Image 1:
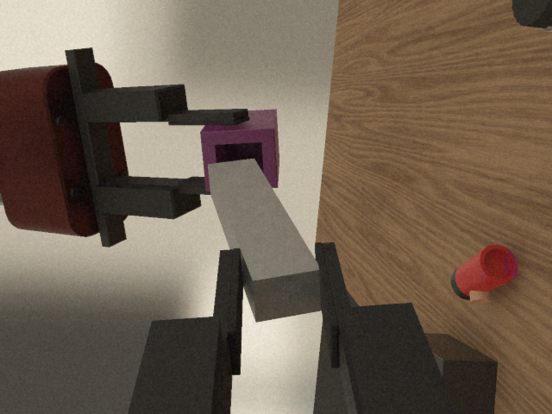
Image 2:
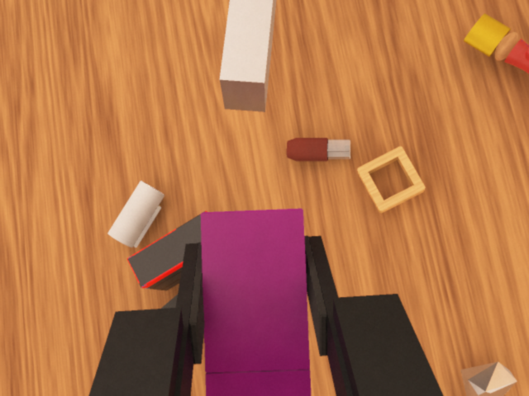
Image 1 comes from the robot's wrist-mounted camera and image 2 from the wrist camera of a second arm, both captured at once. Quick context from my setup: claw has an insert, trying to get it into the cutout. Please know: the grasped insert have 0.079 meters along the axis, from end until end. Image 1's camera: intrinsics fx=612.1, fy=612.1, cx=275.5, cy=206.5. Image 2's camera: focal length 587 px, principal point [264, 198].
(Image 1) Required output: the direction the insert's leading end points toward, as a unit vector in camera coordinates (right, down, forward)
[-0.23, -0.40, 0.89]
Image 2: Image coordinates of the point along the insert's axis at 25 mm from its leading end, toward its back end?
[252, 17]
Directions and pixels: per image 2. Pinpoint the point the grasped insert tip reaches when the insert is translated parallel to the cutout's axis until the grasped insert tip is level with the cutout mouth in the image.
[247, 213]
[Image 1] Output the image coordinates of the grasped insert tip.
[232, 176]
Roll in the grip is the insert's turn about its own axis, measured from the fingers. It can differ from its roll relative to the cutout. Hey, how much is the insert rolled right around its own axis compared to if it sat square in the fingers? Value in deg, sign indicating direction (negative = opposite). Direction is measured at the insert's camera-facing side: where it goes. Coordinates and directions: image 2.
-1
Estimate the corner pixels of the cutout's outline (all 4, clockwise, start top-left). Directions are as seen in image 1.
[214, 144], [261, 142], [263, 175], [217, 178]
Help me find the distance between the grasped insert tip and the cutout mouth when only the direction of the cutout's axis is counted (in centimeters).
3.2 cm
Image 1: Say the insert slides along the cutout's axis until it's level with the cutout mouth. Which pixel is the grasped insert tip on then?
[239, 156]
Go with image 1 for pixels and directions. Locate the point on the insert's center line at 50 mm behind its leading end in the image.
[262, 240]
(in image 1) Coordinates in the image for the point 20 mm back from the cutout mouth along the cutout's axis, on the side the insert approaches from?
[235, 173]
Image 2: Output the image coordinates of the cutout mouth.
[254, 213]
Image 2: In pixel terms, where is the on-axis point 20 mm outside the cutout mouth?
[251, 138]
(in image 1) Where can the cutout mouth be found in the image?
[239, 160]
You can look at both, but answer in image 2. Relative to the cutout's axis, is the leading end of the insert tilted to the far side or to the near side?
Near side
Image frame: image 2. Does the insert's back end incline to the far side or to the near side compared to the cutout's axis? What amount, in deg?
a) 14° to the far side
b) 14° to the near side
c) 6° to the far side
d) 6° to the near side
a
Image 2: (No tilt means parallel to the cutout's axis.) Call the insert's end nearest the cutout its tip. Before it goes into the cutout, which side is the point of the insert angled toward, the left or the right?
It's angled toward the left.
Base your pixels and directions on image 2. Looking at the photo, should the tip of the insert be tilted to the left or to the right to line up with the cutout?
To the right.
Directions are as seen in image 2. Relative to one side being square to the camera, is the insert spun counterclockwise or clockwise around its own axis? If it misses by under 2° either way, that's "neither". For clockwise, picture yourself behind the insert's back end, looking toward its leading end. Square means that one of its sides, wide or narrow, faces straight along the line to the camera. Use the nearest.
Clockwise
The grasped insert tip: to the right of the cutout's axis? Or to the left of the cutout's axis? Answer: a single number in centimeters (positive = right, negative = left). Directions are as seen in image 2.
-0.2
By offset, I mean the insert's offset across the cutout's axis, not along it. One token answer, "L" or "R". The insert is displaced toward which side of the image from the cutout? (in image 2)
L
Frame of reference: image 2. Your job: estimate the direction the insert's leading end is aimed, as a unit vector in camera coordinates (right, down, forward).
[-0.09, 0.95, -0.31]
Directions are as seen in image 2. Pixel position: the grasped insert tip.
[243, 96]
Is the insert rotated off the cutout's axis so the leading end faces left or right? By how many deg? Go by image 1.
Left, 14°
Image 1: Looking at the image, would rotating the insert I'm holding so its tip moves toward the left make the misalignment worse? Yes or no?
Yes
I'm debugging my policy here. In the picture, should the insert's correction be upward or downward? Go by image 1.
Downward
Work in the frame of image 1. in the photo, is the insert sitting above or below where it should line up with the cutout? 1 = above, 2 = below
1
